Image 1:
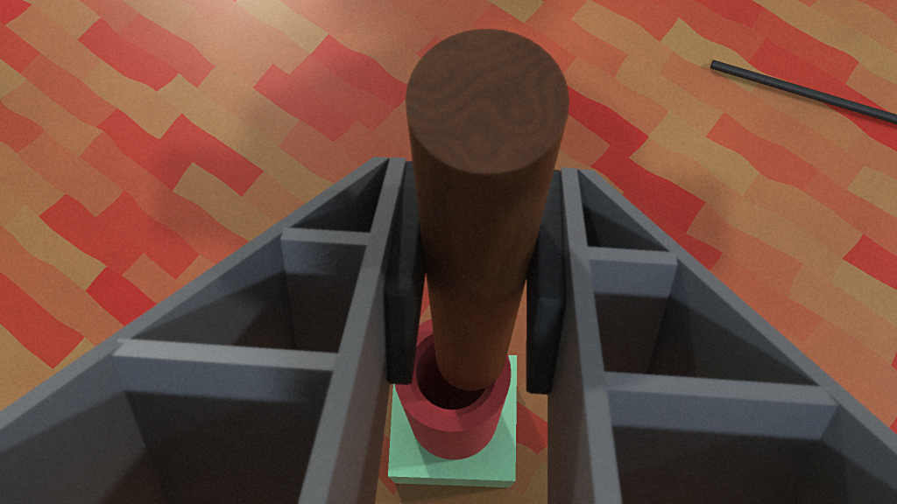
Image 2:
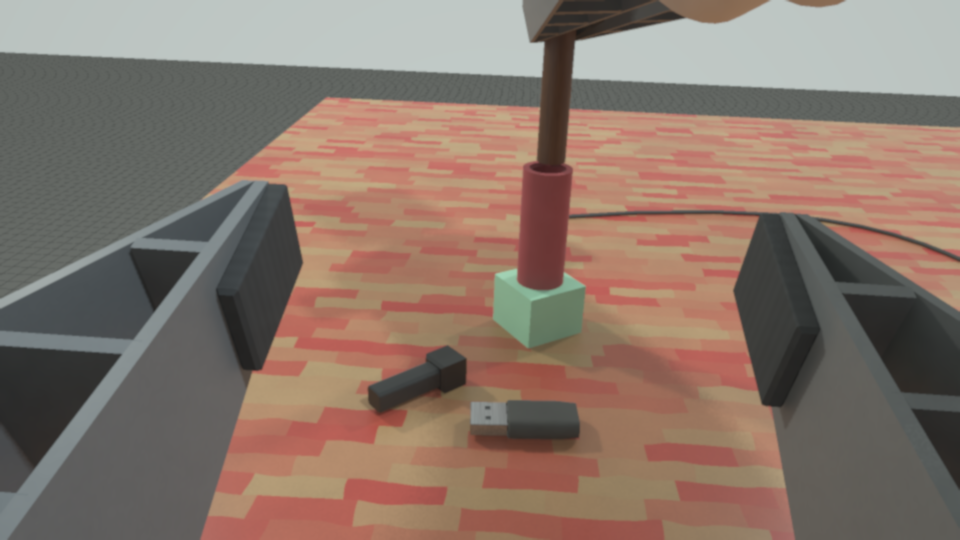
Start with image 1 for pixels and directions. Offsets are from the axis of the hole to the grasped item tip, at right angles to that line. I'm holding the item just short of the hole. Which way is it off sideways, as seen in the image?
Right.

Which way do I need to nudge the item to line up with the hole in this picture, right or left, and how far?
Left, 2.9 mm

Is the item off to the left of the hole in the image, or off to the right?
It's off to the right.

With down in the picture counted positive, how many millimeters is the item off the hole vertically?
-2.1 mm

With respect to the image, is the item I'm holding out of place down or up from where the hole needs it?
up
